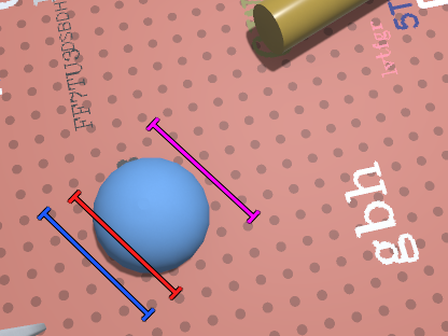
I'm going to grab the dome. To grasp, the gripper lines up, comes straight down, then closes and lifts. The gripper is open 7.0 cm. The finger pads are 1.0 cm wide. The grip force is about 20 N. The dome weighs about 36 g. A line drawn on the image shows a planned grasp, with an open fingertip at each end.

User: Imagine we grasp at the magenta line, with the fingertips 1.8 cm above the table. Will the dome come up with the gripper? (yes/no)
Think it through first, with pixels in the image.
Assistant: Open fingertips: [152, 124] and [253, 216]
Way in: clear.
Between the pads: nothing. They close 0.3 cm to the side of it.
Answer: no
